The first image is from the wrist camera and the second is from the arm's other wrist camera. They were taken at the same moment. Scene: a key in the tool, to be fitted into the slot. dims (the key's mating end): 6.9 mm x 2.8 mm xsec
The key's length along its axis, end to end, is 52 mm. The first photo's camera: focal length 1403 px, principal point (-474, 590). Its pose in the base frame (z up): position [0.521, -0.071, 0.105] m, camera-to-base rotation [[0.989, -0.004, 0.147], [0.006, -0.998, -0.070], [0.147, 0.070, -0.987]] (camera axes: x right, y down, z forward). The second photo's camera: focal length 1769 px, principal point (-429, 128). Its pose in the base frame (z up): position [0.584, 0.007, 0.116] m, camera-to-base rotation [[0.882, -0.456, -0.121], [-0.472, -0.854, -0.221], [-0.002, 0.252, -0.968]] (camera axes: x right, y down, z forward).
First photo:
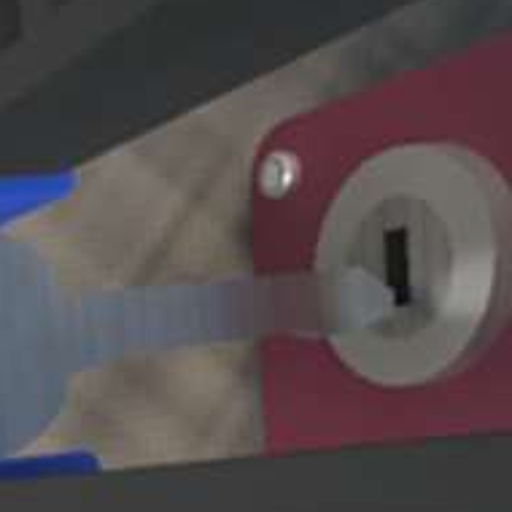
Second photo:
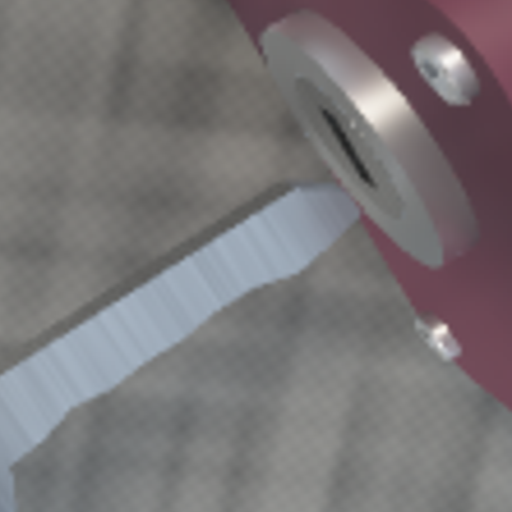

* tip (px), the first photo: (381, 305)
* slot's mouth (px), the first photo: (397, 267)
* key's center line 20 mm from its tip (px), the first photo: (183, 325)
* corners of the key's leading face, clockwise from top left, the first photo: (369, 296), (392, 290), (394, 313), (371, 319)
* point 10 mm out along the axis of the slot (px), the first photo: (297, 276)
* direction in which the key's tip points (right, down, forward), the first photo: [0.98, -0.12, 0.16]
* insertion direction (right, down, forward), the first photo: [0.98, -0.11, 0.14]
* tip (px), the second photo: (346, 198)
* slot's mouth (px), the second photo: (348, 147)
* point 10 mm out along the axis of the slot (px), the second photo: (230, 219)
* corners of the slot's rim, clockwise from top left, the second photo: (317, 105), (334, 114), (379, 190), (362, 179)
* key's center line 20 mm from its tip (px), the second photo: (117, 342)
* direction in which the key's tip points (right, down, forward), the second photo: [0.82, -0.56, -0.12]
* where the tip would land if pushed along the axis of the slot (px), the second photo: (371, 183)
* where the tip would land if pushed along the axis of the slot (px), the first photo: (402, 303)

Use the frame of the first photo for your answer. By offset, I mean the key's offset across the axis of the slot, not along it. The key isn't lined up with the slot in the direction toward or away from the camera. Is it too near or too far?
Too near

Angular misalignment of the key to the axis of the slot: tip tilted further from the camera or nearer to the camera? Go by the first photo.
further

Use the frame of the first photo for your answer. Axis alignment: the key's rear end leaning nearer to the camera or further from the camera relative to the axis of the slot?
nearer

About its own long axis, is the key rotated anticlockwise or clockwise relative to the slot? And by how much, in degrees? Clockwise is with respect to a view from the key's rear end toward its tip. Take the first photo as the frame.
2° anticlockwise

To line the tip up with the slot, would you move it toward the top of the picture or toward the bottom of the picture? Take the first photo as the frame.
up
